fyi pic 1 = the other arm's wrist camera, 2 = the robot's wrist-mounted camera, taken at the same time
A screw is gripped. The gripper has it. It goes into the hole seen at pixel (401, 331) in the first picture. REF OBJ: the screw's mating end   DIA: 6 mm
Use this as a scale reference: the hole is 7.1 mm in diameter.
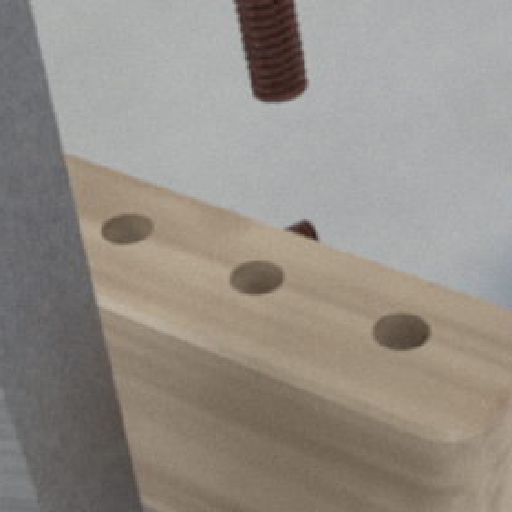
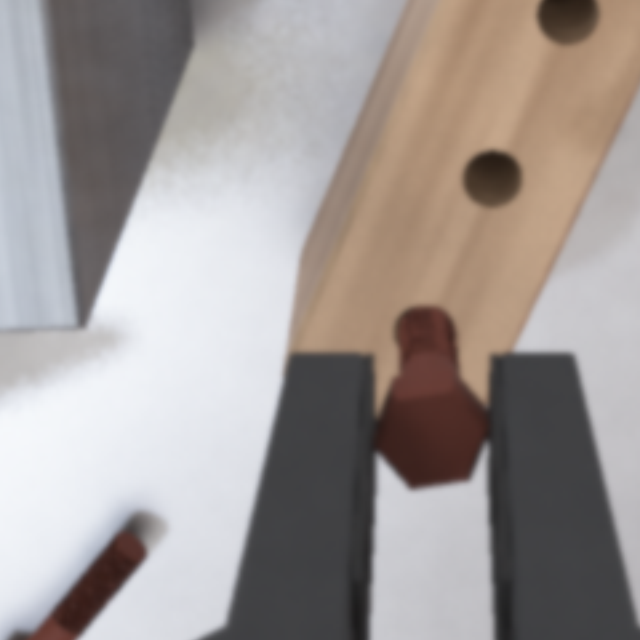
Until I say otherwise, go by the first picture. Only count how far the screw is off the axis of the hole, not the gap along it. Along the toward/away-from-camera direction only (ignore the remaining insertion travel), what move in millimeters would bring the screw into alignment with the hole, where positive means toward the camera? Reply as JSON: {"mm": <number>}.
{"mm": 3}
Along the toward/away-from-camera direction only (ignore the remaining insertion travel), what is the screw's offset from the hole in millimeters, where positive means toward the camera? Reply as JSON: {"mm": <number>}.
{"mm": -3}
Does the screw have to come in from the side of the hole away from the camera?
Yes
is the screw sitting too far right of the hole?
no
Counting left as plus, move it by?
-13 mm
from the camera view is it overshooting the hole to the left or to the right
to the left
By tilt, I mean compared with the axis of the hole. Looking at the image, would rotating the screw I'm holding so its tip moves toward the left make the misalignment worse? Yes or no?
No
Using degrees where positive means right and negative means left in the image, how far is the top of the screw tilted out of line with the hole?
-7°
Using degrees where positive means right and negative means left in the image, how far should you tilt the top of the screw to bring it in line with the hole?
7°
